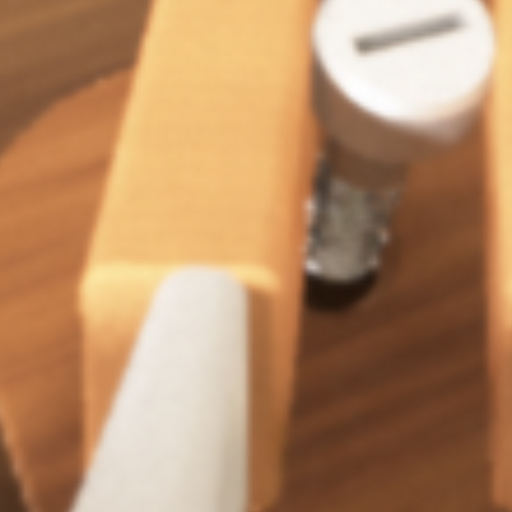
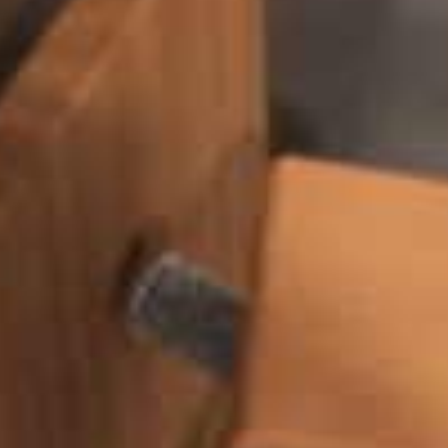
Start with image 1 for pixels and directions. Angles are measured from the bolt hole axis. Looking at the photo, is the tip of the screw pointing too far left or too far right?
It's pointing too far left.
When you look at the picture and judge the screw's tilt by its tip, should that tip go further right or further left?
The tip should go further right.
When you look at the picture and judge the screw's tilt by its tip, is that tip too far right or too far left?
The tip is too far left.
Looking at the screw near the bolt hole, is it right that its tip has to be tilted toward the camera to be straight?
Yes
